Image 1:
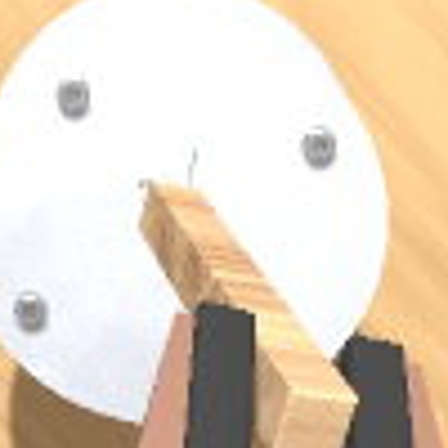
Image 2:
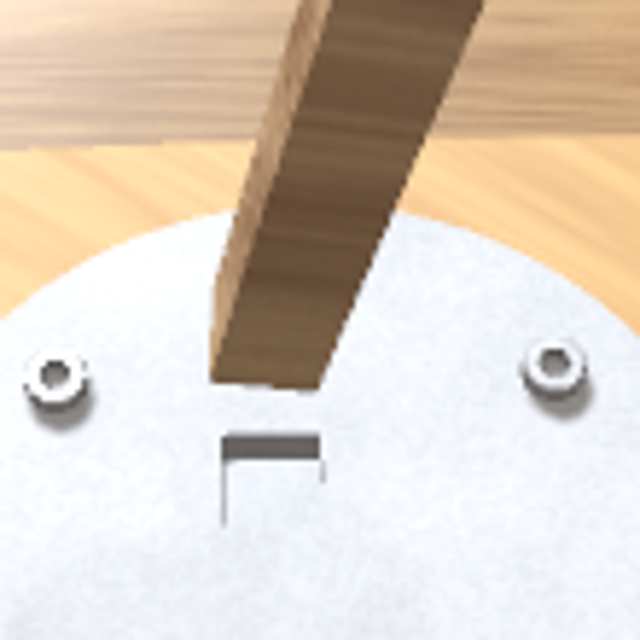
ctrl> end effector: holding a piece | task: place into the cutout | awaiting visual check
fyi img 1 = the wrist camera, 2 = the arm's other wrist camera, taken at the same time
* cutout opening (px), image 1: (167, 169)
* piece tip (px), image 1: (167, 207)
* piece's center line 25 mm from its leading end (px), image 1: (205, 264)
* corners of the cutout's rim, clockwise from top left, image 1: (148, 140), (196, 150), (186, 197), (138, 188)
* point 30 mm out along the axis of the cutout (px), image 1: (168, 221)
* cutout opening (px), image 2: (271, 479)
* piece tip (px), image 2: (263, 342)
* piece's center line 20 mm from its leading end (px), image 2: (320, 184)
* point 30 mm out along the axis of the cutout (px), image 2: (260, 287)
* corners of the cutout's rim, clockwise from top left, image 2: (220, 435), (320, 432), (323, 524), (221, 526)
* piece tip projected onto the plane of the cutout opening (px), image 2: (271, 479)
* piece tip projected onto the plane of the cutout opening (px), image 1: (167, 169)
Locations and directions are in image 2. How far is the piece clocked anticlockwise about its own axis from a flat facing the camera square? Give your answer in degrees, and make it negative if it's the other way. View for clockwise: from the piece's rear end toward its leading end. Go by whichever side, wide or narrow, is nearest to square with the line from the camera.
+15
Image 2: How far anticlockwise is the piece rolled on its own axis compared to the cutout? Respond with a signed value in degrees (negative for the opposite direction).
-2
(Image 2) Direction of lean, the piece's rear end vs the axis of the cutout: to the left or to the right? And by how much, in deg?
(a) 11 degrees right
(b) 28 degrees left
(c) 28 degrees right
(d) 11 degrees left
a
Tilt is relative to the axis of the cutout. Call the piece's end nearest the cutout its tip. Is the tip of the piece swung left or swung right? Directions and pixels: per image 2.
It's swung left.
